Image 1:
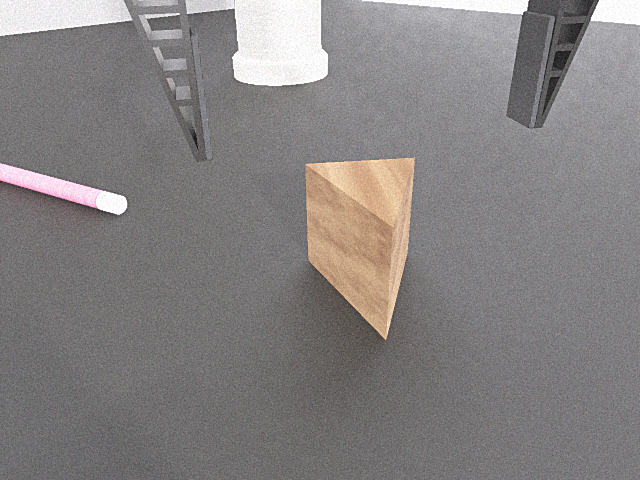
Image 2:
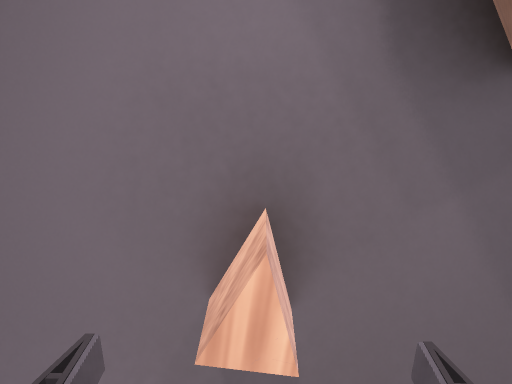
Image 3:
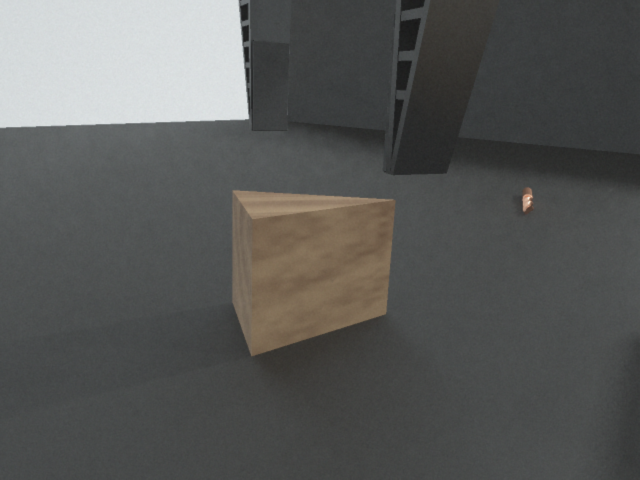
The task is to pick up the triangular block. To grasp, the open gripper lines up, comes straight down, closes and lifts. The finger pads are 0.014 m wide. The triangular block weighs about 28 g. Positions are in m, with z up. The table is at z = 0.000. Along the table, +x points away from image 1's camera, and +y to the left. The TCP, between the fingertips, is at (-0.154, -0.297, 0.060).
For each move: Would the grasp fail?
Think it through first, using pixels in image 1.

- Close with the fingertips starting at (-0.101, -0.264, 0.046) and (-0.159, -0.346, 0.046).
Open fingertips: (282, 128) and (528, 181)
Their height above the table: 0.046 m
Way in: clear.
Between the pads: nothing. They close 0.004 m short of it.
Answer: Yes
